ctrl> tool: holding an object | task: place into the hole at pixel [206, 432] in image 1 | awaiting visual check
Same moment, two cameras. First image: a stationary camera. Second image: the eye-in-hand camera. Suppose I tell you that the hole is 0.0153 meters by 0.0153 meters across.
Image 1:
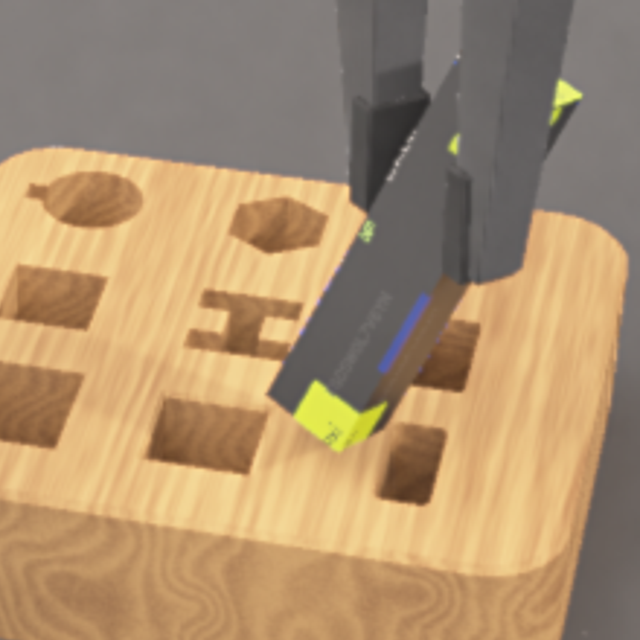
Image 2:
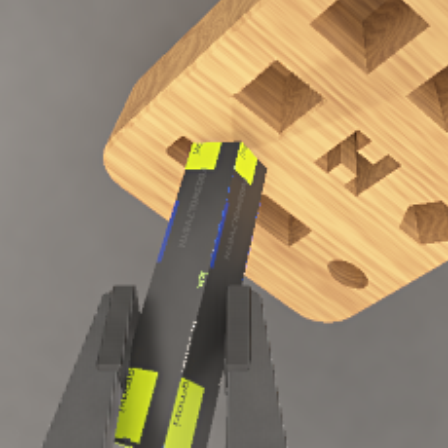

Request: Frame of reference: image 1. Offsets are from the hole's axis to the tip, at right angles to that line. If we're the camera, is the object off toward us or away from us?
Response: toward us

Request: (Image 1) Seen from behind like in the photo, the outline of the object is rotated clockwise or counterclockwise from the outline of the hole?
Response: clockwise

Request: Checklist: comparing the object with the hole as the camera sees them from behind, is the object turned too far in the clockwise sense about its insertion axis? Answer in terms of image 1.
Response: Yes

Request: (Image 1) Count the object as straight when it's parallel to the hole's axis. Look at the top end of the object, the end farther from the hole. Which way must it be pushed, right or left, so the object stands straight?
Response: Left

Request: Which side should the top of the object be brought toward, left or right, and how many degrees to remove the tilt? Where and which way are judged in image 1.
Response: Left, 23.0°

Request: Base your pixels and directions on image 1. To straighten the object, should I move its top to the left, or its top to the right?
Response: Top to the left

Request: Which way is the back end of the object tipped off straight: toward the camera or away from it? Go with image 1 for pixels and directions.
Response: The back end is tipped away from the camera.

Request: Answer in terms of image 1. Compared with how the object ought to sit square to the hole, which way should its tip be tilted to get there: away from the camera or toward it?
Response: Away from the camera

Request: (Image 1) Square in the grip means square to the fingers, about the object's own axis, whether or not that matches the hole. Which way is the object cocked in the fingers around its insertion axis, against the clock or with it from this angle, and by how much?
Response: Against the clock, 27.7°

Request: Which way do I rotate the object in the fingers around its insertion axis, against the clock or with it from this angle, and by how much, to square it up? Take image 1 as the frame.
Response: With the clock, 27.7°

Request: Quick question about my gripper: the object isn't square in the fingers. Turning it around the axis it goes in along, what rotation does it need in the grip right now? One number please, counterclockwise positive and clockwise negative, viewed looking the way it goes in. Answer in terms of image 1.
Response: -27.7°

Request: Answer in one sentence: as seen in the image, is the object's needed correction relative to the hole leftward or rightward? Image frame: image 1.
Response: Its needed correction is leftward.
